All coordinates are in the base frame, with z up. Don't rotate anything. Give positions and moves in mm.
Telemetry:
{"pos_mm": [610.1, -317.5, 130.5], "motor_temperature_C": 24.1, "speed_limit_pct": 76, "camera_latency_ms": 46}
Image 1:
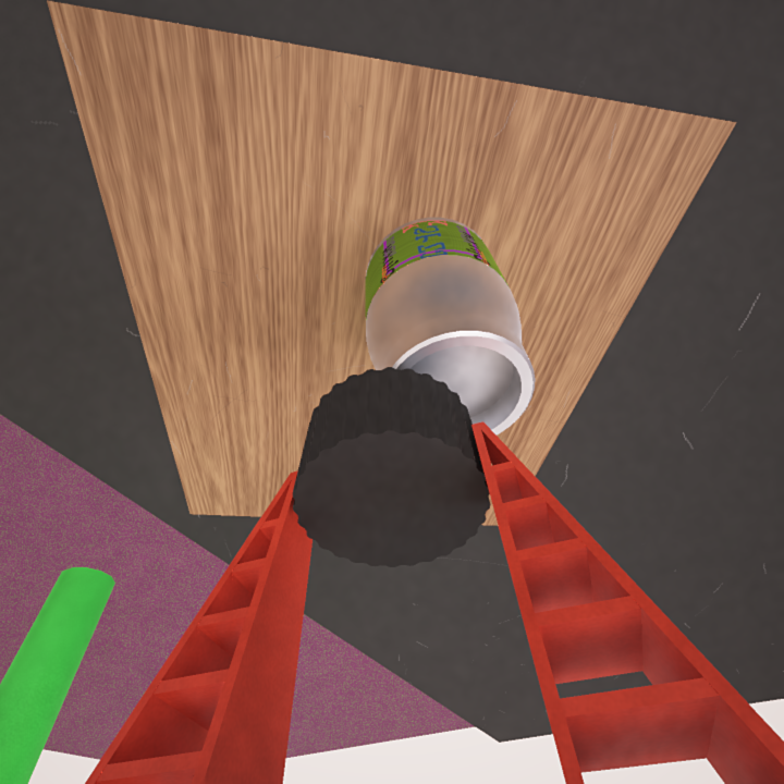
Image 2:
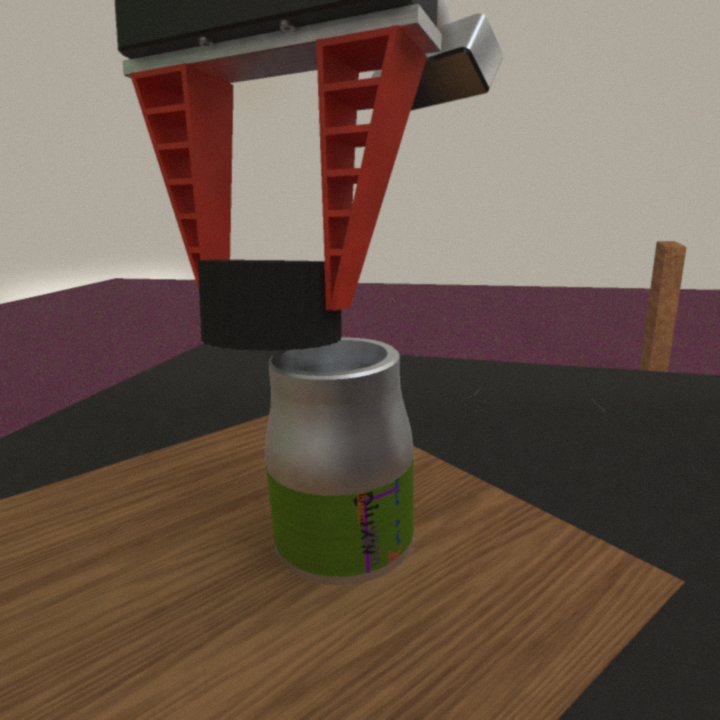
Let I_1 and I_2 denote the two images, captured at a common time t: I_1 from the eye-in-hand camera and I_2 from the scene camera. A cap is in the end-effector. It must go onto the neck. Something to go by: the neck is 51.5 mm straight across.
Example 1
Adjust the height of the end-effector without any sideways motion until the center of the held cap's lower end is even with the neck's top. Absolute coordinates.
[610.1, -317.5, 124.9]
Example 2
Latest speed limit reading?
76%
